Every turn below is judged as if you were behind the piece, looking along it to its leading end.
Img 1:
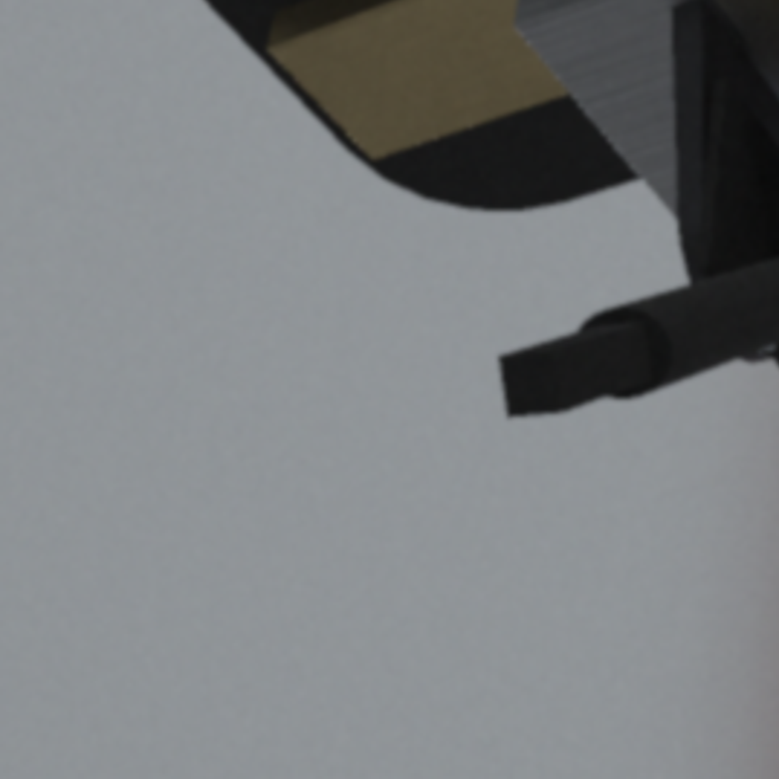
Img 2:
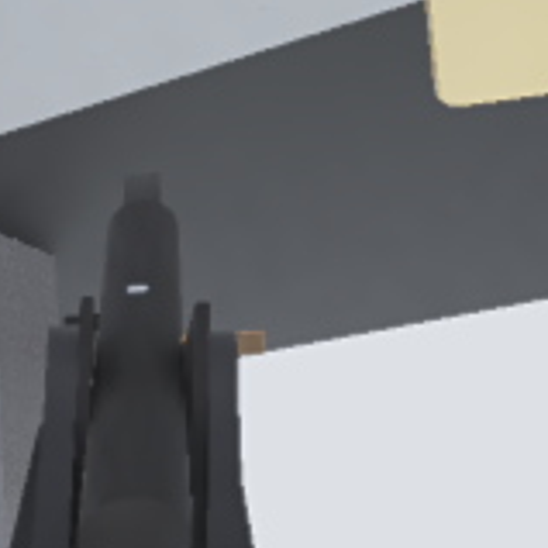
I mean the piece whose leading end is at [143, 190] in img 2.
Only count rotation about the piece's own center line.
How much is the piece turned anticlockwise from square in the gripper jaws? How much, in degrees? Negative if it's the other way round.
8.5

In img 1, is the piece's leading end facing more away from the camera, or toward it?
Toward
